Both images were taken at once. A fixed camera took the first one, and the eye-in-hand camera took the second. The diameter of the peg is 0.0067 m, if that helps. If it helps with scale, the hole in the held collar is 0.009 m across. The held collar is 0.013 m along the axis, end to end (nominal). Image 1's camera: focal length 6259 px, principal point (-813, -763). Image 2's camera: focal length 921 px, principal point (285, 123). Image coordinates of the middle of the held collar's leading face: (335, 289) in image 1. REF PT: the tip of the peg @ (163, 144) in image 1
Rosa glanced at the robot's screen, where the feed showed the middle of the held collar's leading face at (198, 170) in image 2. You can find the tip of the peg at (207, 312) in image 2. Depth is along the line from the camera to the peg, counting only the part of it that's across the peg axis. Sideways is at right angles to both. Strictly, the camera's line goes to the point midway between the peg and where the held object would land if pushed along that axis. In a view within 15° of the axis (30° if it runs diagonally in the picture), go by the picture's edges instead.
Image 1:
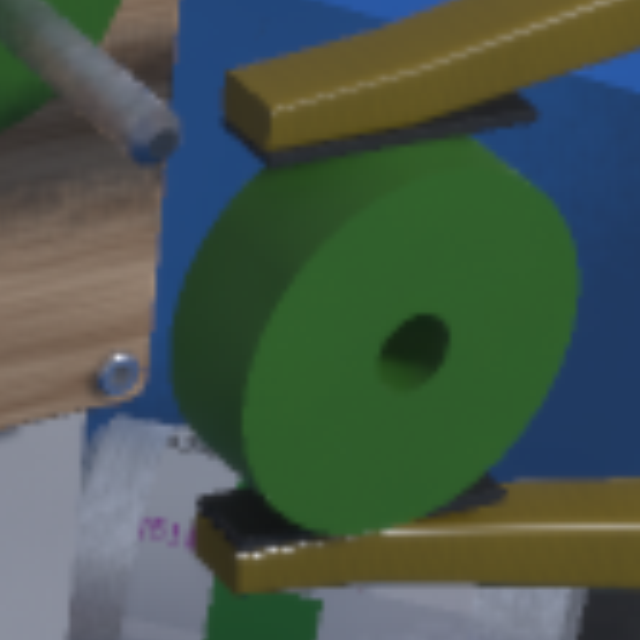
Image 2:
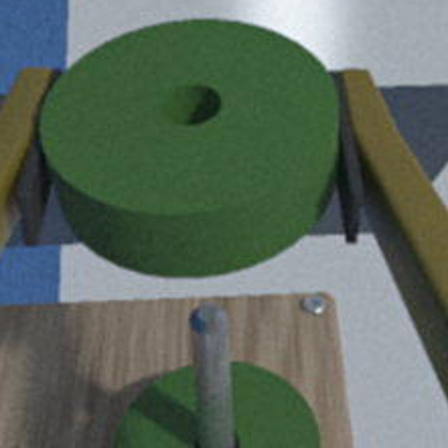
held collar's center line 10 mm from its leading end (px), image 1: (394, 338)
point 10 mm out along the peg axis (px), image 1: (213, 188)
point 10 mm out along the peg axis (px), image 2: (204, 272)
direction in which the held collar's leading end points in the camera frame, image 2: [0.03, 0.74, 0.67]
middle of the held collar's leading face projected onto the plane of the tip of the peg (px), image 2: (208, 314)
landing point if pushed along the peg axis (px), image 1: (165, 142)
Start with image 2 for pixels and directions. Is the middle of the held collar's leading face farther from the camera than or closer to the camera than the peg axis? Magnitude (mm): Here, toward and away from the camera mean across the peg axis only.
0 mm
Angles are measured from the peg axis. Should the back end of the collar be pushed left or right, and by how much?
Right, 2°
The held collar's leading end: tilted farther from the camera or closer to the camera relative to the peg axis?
farther
